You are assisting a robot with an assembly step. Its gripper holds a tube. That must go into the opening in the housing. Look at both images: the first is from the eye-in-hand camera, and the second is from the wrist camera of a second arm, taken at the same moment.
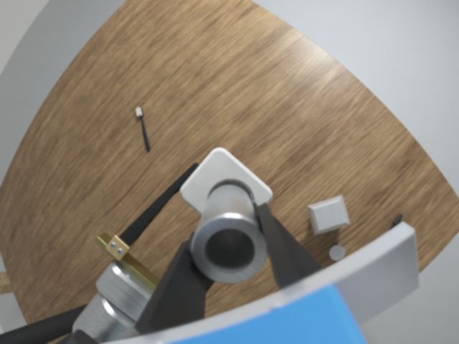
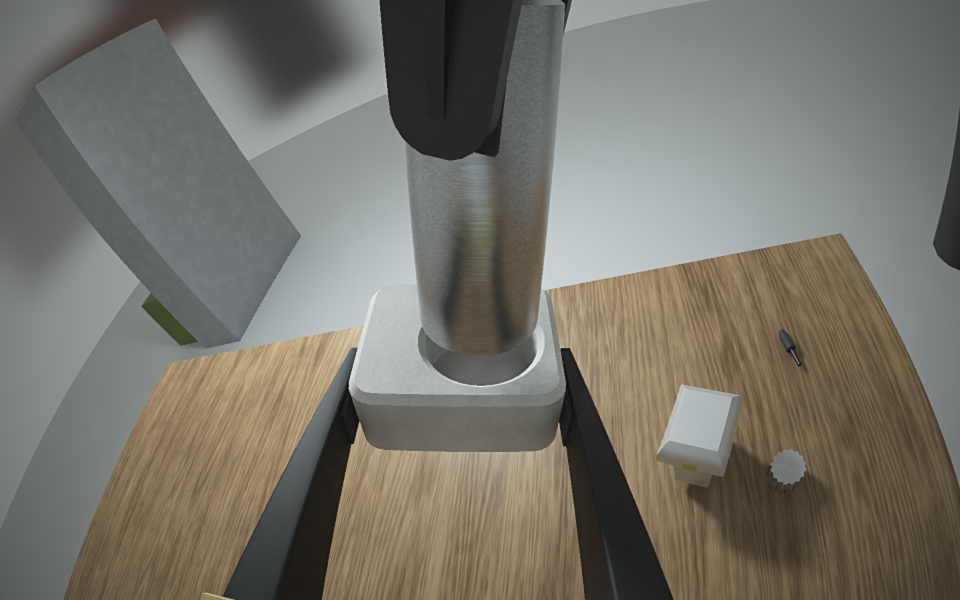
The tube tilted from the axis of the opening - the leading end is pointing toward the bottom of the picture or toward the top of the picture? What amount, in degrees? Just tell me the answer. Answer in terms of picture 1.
0°

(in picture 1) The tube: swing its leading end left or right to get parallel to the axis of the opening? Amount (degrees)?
0°

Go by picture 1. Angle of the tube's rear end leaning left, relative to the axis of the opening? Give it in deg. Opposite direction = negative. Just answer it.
0
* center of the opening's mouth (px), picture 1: (230, 202)
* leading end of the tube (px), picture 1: (229, 206)
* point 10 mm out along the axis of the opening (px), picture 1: (230, 205)
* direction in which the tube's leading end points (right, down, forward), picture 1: [-0.01, -0.09, 1.00]
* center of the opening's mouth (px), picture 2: (481, 337)
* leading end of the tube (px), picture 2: (479, 313)
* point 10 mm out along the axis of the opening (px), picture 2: (481, 313)
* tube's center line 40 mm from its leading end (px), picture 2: (479, 186)
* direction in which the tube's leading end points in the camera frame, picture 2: [-0.01, 0.76, 0.64]
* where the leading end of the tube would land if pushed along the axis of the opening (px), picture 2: (479, 341)
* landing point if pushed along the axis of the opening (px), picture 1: (229, 203)
